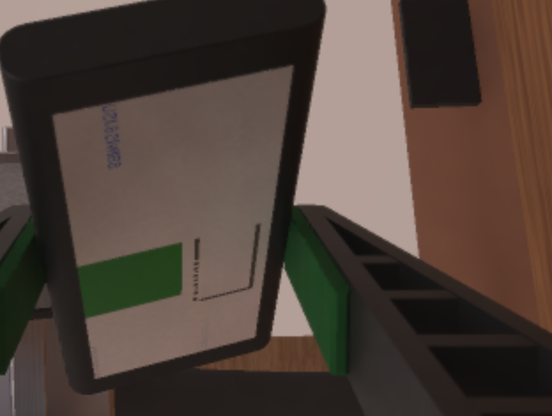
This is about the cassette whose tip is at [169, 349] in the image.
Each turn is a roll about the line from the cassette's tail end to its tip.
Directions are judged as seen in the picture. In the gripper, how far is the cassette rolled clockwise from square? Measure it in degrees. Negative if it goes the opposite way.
-15

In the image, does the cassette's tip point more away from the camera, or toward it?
away
